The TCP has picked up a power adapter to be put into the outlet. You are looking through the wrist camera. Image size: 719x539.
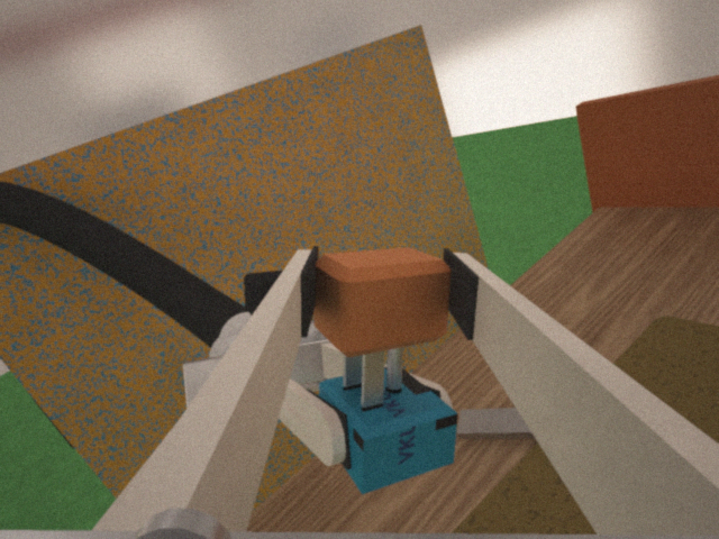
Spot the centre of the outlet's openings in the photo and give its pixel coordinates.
(377, 393)

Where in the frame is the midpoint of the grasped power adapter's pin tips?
(377, 391)

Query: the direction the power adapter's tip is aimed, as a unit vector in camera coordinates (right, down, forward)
[-0.02, 0.97, 0.25]

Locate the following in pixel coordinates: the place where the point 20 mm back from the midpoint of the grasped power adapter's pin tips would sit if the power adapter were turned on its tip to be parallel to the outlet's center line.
(379, 330)

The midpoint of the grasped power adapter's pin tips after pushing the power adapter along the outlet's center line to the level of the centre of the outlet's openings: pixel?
(377, 393)

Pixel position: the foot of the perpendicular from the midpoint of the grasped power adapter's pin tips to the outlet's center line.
(377, 391)

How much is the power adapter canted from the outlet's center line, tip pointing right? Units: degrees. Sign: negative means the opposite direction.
0

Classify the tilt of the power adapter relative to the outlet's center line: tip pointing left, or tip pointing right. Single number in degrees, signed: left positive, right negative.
0

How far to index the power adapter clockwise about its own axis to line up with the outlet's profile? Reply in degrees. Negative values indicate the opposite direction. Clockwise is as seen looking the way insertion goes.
0
